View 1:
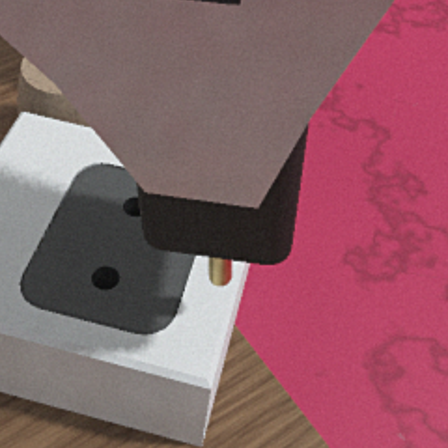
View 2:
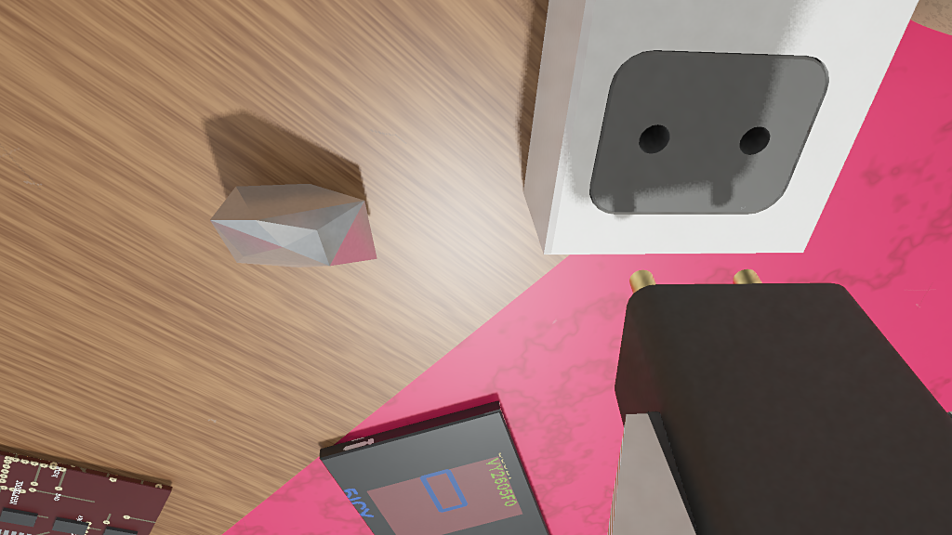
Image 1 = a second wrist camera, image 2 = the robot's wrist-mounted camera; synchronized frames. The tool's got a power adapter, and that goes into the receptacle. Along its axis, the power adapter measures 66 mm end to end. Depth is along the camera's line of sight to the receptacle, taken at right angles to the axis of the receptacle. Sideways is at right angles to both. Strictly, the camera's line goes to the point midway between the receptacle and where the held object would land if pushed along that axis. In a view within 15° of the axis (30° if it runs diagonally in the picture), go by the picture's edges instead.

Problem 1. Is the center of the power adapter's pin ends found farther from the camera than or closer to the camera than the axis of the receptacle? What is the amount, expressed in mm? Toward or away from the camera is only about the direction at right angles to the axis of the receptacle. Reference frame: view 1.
6 mm closer
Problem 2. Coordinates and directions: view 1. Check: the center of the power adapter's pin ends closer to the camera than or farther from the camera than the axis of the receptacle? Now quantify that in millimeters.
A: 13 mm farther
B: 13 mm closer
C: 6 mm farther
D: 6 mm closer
D
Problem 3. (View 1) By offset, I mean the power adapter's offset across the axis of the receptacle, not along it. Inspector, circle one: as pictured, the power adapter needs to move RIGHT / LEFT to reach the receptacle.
Left
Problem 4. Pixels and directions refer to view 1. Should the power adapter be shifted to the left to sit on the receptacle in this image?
Yes
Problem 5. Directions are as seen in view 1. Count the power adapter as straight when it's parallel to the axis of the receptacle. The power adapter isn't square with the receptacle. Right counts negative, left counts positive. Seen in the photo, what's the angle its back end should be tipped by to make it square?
-5°
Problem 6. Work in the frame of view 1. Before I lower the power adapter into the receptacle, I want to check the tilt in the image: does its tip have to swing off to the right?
No
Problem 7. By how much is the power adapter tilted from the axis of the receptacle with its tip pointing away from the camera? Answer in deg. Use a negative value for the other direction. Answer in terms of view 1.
6
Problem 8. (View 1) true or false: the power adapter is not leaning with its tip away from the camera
false
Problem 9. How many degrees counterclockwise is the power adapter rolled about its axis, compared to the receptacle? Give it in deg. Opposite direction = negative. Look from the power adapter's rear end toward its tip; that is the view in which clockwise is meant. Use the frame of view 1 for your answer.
4
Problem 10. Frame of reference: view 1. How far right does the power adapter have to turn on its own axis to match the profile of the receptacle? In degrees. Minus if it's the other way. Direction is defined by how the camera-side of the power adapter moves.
-4
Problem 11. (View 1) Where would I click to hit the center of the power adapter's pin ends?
[228, 233]
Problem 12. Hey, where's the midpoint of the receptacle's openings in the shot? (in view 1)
[121, 240]
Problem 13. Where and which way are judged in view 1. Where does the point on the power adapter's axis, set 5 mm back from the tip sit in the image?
[228, 219]
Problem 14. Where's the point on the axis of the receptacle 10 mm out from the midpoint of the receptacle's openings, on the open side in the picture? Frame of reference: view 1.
[121, 210]
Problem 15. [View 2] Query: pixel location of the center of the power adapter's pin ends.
[692, 277]
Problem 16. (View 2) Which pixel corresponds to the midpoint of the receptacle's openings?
[705, 140]
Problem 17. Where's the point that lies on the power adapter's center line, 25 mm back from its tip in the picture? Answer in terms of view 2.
[737, 370]
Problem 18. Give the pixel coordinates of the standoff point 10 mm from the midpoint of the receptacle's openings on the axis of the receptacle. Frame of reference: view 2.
[728, 167]
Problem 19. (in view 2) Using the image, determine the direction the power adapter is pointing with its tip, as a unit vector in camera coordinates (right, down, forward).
[0.00, -0.55, 0.83]
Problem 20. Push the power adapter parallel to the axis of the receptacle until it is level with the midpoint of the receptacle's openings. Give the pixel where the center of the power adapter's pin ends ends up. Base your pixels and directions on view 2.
[670, 241]
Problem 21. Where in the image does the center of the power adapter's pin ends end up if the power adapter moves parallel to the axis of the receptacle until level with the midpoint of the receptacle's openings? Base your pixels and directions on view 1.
[222, 269]
